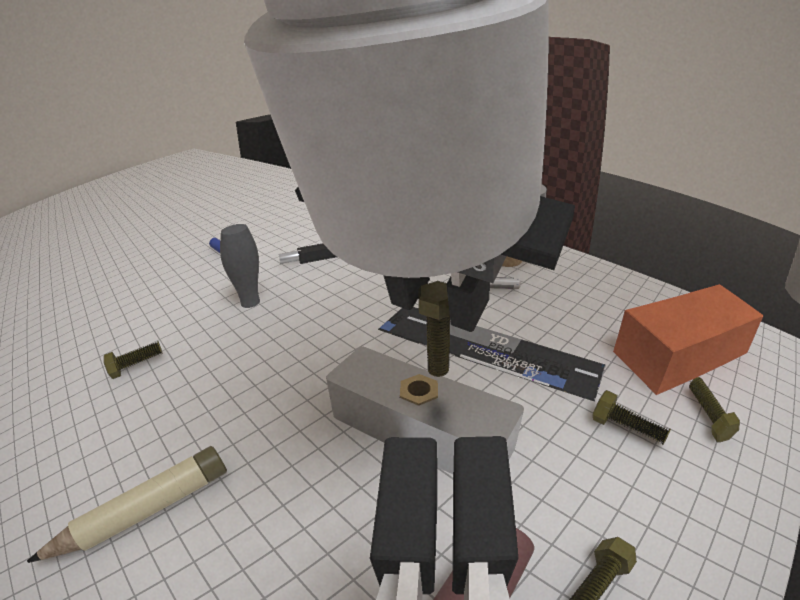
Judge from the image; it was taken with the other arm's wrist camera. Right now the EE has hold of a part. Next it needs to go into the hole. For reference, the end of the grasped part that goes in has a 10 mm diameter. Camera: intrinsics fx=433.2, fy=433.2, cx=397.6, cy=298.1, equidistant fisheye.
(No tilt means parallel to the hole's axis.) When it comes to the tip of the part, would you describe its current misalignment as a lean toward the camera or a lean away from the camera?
Away

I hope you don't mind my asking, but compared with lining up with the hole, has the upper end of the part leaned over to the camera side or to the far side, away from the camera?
Camera side

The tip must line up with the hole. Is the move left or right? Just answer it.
left

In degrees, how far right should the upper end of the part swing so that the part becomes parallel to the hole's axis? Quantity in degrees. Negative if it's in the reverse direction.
1

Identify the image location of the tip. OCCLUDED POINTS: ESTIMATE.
(438, 369)

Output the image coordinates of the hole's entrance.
(419, 388)

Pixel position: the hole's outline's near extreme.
(418, 396)

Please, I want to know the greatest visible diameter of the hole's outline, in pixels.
23

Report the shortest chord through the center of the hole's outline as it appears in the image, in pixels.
16

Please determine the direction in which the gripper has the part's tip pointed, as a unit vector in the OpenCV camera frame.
[0.06, 0.84, 0.54]

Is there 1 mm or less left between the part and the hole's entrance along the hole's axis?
no

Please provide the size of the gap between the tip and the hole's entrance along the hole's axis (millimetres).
11

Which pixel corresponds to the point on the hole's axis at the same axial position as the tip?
(418, 370)

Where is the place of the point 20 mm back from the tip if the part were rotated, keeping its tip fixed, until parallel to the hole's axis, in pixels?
(439, 334)

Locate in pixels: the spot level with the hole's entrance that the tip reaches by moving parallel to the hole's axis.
(437, 387)
